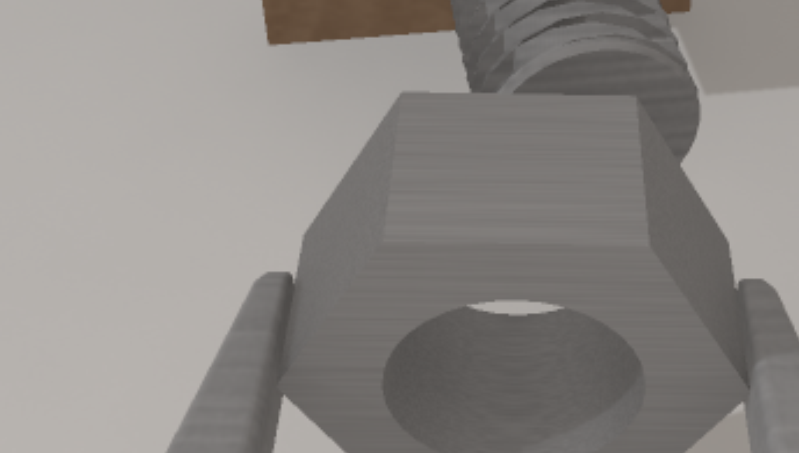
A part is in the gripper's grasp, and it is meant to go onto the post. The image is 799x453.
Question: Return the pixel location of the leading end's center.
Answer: [516, 235]

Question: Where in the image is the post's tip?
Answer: [594, 135]

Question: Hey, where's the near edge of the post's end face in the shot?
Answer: [575, 54]

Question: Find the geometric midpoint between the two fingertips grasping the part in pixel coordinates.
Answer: [515, 295]

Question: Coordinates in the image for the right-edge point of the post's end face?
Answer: [695, 108]

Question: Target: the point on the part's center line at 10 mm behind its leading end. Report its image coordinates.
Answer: [515, 322]

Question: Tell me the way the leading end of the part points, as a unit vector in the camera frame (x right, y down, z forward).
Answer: [0.00, -0.67, 0.75]

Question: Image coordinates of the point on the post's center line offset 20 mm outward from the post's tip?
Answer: [646, 303]

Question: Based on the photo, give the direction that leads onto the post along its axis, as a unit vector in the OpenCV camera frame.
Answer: [-0.17, -0.66, 0.74]

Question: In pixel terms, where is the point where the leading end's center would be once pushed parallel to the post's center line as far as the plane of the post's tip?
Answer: [509, 203]

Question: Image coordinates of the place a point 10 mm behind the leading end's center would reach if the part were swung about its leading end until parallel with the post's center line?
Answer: [535, 320]

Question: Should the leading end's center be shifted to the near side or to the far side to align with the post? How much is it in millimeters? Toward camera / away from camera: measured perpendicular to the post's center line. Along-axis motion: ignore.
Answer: 5.4 mm to the near side

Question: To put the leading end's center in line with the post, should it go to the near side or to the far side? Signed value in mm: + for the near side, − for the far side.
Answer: 5.4

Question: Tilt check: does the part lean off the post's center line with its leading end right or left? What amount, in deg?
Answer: 9 degrees right

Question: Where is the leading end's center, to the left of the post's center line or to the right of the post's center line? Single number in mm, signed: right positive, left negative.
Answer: -8.8

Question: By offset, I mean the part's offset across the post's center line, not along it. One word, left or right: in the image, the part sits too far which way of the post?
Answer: left
